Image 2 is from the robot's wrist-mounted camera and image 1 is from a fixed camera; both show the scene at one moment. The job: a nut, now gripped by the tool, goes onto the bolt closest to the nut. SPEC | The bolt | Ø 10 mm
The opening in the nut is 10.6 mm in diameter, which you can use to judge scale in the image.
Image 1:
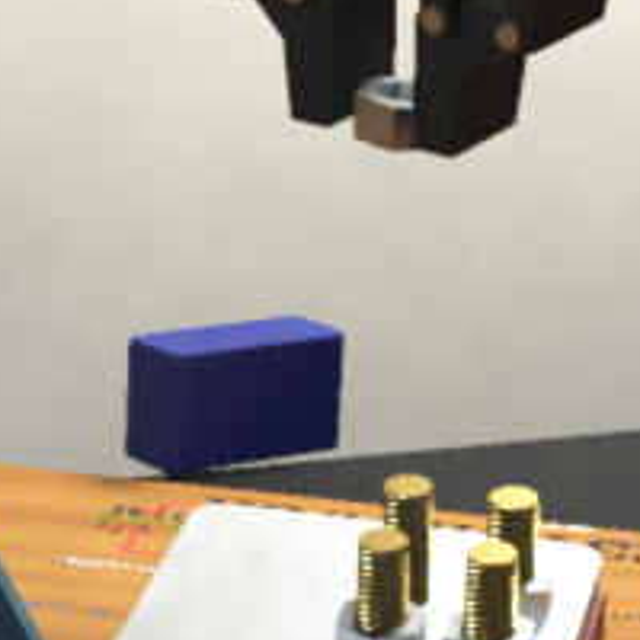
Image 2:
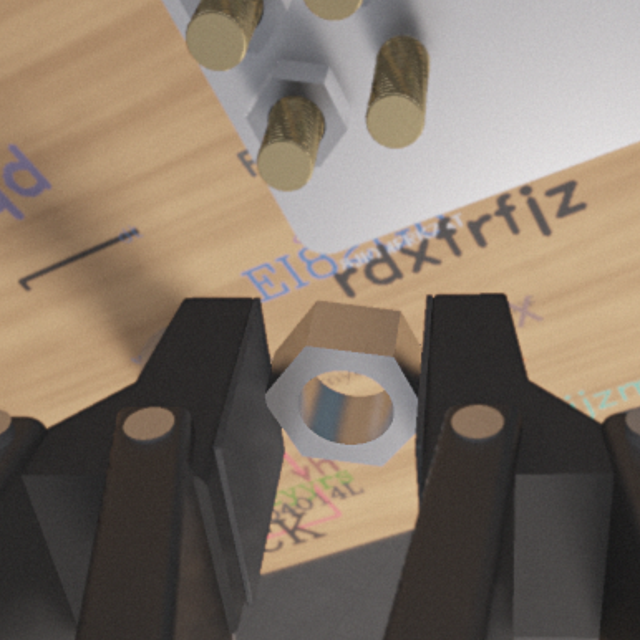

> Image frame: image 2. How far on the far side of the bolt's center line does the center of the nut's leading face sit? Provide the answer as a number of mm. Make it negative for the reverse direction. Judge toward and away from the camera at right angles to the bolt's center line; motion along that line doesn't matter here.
-5.1
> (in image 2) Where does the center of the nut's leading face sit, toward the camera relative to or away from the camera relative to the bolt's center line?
Toward
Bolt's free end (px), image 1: (408, 485)
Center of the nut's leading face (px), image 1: (401, 136)
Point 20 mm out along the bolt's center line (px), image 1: (411, 391)
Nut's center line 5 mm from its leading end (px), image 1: (403, 110)
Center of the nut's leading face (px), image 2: (355, 360)
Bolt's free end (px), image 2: (394, 122)
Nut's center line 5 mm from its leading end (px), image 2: (349, 388)
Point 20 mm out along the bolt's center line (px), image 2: (386, 180)
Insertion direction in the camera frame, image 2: [0.06, -0.67, 0.74]
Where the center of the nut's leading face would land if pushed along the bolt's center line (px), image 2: (394, 92)
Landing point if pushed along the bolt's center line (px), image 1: (392, 494)
